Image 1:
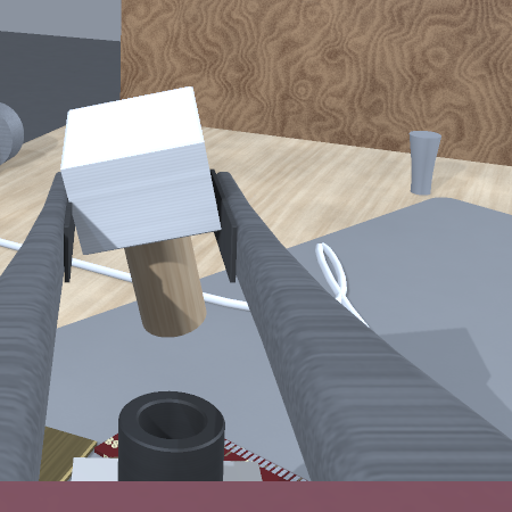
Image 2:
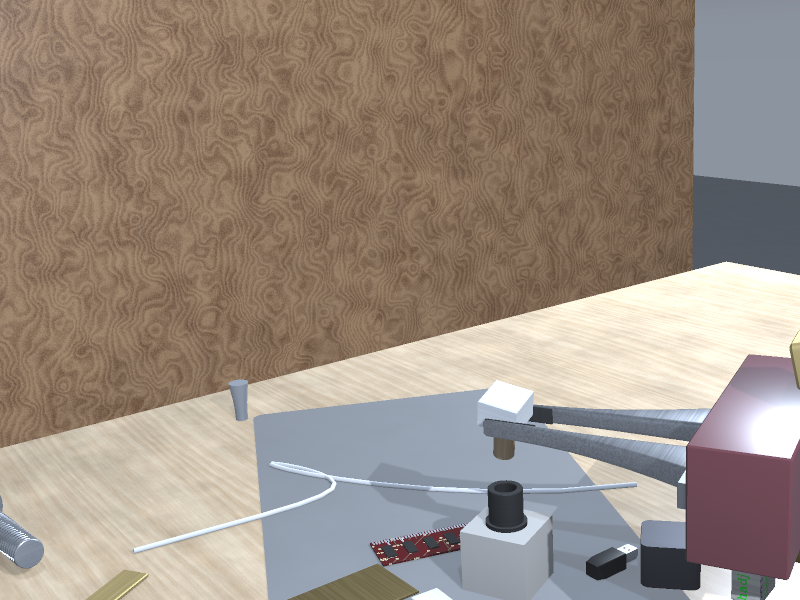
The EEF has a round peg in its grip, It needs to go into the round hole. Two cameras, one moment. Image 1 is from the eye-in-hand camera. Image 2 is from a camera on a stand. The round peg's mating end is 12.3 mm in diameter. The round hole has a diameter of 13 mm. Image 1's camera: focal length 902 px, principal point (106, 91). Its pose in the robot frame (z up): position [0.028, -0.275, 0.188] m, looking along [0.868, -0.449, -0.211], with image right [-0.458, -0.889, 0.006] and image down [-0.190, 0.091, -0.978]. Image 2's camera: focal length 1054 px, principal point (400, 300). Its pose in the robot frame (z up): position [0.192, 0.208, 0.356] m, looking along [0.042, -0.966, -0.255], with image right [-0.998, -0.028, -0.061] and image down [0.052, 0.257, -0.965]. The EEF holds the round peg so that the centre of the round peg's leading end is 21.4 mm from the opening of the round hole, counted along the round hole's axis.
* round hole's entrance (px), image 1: (171, 418)
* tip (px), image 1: (174, 316)
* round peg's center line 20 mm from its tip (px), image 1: (153, 226)
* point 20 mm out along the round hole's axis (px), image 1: (173, 323)
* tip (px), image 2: (503, 453)
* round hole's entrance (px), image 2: (505, 487)
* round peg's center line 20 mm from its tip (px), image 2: (504, 425)
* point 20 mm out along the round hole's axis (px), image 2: (503, 455)
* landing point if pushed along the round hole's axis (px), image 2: (505, 487)
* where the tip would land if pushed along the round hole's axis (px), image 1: (171, 418)
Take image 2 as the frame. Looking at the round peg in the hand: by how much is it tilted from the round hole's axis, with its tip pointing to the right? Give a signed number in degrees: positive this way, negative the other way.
-3.4
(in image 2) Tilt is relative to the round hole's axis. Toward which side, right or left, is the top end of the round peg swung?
right
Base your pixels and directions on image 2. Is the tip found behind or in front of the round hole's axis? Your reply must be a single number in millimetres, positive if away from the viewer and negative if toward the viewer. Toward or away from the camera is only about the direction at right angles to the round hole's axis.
0
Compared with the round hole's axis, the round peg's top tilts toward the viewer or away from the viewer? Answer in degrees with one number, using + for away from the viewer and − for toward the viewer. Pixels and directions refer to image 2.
-15.6
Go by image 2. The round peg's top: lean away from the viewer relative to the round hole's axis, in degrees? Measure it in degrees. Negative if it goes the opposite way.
-15.6
